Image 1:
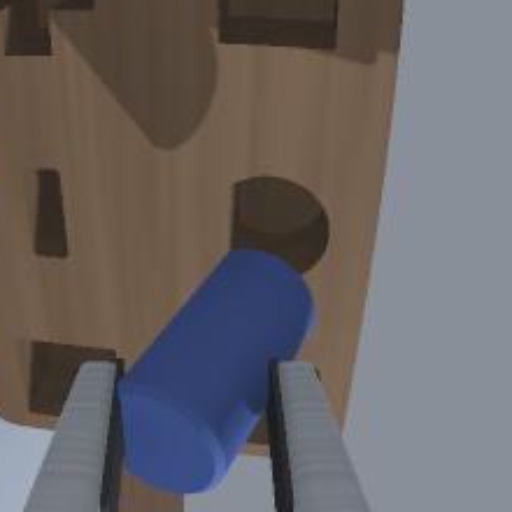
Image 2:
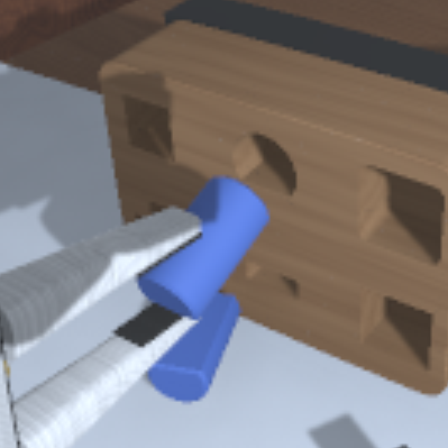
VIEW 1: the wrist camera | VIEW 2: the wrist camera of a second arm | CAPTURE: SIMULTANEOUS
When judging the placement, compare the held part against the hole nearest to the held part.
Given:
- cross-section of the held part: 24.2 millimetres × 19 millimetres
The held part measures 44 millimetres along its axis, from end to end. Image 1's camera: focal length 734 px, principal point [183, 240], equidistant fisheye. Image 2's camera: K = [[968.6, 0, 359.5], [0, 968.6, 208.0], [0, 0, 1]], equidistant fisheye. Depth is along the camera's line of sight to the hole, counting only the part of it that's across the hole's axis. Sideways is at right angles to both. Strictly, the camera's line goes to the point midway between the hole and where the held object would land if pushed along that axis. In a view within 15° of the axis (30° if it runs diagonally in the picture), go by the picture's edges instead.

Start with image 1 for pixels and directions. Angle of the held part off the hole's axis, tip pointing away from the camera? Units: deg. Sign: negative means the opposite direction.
-1

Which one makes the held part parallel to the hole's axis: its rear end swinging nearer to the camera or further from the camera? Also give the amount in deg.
1° nearer

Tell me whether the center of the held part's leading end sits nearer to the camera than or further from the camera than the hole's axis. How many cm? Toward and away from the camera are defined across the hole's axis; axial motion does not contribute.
0.4 cm further

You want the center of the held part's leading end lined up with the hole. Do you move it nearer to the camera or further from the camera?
Nearer

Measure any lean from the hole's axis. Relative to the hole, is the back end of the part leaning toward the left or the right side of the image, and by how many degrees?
Toward the left side, 18 degrees

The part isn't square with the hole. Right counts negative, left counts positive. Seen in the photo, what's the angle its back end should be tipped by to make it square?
-18°
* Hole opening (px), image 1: [267, 231]
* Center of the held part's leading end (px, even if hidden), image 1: [260, 298]
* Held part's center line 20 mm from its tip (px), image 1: [218, 356]
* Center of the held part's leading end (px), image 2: [240, 198]
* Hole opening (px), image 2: [264, 168]
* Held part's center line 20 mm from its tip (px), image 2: [207, 243]
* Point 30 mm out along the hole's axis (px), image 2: [212, 211]
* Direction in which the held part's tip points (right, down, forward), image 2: [0.49, -0.73, 0.48]
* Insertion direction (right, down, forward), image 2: [0.51, -0.51, 0.70]
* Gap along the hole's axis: 2.0 cm
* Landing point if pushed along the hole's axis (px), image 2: [273, 170]
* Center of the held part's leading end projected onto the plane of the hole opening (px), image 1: [267, 246]
